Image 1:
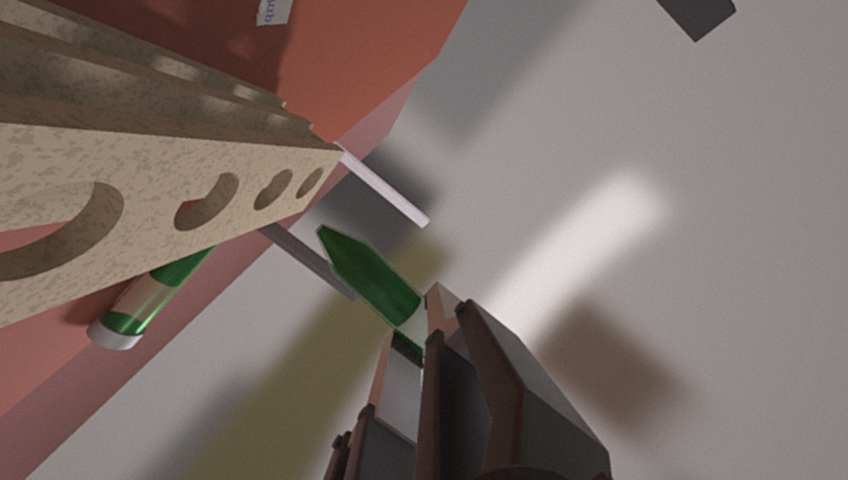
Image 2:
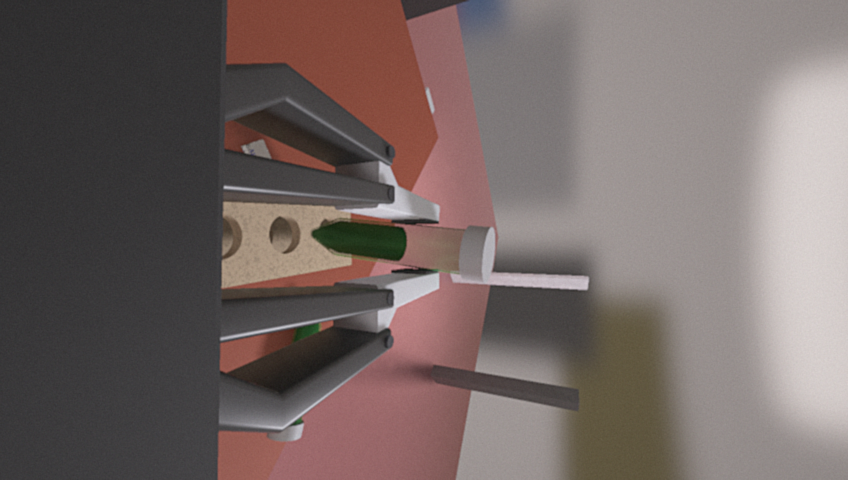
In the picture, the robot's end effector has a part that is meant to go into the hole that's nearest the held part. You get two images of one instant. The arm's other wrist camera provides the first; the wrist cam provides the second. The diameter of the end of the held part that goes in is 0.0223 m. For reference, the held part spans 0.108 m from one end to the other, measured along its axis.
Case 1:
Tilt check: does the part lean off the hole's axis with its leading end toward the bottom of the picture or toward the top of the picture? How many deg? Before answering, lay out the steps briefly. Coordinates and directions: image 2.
Leading end at [313, 233]
50 mm back along its center line: [383, 242]
If it were straight, that would be at [383, 232]
The difference has a component of 9.8 px toward the bottom of the picture
At about 1.83 px/mm, that's 9.8 / 1.83 = 5.4 mm
Its rear end leans asin(5.4 / 50) = 6° that way, so its leading end points toward the top of the picture
So: 6° up
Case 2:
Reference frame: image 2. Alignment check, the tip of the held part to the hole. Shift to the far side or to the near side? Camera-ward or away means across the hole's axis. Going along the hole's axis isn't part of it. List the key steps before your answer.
Image 2: leading end at [313, 233], hole at [285, 234]
Image 1: leading end at [318, 227], hole at [274, 189]
Let g be the gap along the axis, d the offset away from image 2's camera, and s the offset downward in image 2
s ≈ -0.4 mm
In image 2 it looks 15.3 mm out along the axis: 0.67 g + 0.74 d = 15.3
In image 1 it looks 24.9 mm out along the axis: 0.95 g + 0.28 d + 0.11 s = 24.9
Solving: g = 27.5 mm, d = -4.2 mm
So: far side
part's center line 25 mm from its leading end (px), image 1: [357, 264]
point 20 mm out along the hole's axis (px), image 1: [308, 216]
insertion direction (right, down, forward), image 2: [-0.92, 0.00, 0.40]
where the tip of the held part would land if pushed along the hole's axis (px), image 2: [280, 233]
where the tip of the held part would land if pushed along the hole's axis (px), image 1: [270, 189]
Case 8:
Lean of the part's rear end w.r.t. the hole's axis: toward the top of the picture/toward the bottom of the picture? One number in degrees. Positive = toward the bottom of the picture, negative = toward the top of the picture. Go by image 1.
6
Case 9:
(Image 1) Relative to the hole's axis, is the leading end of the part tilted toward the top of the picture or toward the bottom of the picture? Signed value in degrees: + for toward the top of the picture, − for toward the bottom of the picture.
6
